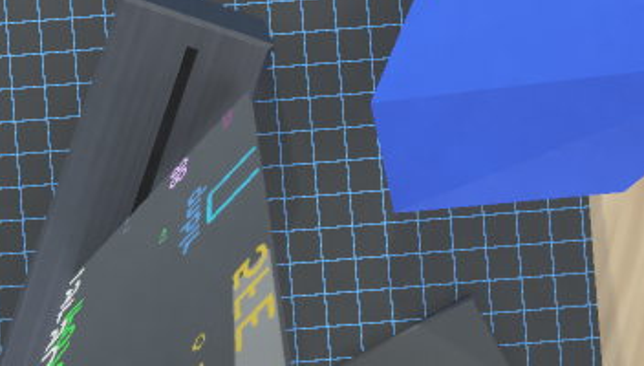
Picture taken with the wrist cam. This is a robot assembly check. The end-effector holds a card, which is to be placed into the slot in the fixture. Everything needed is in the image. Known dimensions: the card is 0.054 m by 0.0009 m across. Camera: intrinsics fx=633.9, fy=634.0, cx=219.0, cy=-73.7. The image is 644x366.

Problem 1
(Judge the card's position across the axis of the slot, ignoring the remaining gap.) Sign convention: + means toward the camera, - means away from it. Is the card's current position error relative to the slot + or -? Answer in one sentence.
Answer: The error is -.

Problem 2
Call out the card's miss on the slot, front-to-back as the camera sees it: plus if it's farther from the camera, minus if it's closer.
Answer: +1 mm

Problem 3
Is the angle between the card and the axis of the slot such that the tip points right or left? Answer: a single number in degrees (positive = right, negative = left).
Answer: -1

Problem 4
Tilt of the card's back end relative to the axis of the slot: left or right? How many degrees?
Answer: 1 degree right

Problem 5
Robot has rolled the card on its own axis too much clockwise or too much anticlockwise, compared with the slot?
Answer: clockwise

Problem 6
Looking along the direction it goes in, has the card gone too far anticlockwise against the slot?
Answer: No

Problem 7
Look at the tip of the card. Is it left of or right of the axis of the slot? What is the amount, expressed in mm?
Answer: 3 mm right

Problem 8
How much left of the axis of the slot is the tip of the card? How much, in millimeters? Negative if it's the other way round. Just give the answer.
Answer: -3

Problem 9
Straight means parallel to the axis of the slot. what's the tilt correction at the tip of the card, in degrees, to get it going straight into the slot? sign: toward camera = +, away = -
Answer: -5°
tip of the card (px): (160, 186)
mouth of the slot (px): (150, 174)
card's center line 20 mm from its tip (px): (149, 243)
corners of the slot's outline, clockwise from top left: (187, 45), (198, 49), (113, 302), (101, 299)
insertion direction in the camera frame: [0.00, 0.00, 1.00]
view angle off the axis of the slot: 22 degrees
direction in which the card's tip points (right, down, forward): [0.00, -0.08, 1.00]
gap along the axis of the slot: 2 mm
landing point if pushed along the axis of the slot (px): (161, 183)
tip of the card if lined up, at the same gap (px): (149, 177)
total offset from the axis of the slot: 3 mm
